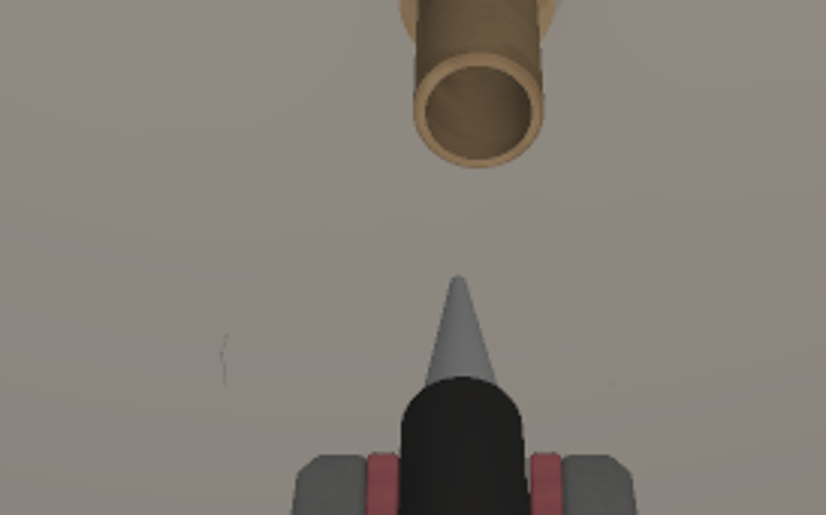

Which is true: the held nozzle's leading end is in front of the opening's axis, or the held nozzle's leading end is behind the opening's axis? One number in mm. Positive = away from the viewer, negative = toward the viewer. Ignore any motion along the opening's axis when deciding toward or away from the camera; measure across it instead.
-0.9
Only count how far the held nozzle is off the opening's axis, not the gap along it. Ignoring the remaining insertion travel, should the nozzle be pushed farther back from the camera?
Yes.
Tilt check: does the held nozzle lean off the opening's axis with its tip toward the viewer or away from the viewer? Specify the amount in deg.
away, 7.6 degrees
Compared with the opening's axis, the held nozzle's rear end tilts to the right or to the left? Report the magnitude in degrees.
right, 0.8 degrees
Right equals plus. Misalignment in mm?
-1.9 mm
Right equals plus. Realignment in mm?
1.9 mm
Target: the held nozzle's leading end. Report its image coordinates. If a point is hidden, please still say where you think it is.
(458, 282)
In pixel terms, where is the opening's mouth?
(478, 113)
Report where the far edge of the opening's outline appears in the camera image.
(478, 159)
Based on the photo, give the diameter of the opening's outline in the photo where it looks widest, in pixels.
107 px
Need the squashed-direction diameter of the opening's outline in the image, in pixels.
93 px
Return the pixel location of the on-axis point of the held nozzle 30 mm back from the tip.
(462, 464)
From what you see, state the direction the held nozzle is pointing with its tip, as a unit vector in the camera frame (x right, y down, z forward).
[-0.01, -0.45, 0.89]
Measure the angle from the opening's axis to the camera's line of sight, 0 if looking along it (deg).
28.7 degrees
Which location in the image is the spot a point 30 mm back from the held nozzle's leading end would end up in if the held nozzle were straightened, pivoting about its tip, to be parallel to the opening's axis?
(457, 509)
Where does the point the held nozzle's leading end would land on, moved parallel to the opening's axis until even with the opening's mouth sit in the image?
(458, 105)
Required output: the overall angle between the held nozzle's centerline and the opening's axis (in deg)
7.6 degrees
